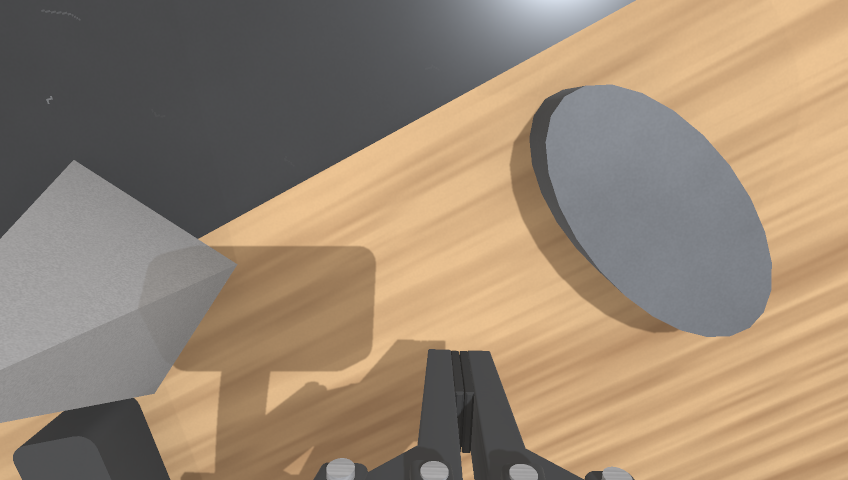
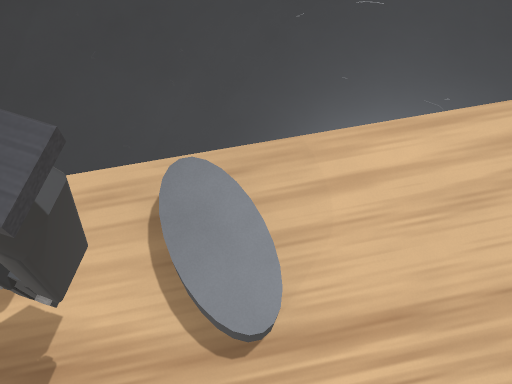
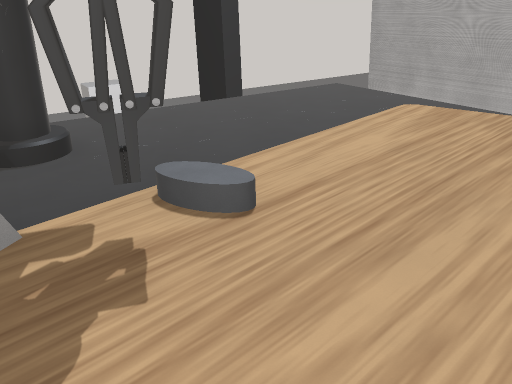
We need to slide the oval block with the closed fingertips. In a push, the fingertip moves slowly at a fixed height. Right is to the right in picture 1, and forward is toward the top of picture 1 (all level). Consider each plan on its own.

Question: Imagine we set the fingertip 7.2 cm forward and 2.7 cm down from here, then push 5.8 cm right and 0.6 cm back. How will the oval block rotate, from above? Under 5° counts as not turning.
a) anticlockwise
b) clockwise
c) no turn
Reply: b

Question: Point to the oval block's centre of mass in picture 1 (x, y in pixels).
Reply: (645, 211)

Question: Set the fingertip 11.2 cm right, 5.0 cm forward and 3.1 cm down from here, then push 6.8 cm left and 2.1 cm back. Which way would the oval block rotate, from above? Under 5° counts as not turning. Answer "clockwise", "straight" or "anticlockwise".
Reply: clockwise

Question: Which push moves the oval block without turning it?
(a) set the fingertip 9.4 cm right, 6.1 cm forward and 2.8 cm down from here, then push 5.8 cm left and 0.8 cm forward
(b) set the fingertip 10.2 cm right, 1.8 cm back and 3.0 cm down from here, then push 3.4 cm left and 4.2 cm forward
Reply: (b)

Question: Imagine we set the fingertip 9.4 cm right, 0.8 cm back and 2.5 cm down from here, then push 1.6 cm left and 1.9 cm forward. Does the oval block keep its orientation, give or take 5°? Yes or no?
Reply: Yes

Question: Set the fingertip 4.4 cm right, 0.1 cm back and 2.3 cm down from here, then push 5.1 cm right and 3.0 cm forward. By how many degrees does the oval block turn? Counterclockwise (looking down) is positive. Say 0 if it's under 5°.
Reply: 47

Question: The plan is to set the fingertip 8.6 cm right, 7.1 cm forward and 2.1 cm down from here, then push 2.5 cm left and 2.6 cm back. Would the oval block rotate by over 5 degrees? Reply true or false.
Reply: false
